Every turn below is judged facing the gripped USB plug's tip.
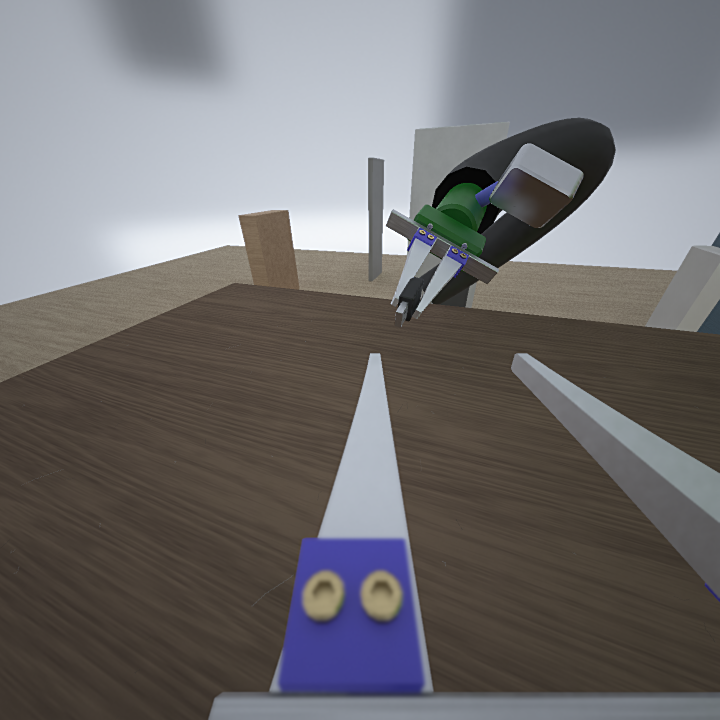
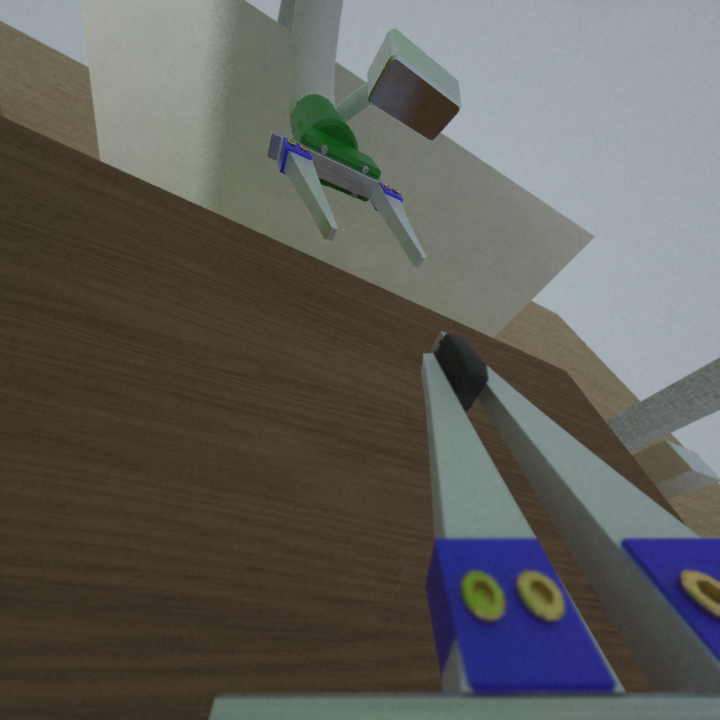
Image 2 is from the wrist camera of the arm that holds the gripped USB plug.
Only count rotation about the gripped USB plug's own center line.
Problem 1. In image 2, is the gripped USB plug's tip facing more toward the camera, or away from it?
Away
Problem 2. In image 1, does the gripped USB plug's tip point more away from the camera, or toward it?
Toward
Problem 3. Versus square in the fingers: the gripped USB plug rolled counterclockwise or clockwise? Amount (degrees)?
19 degrees counterclockwise
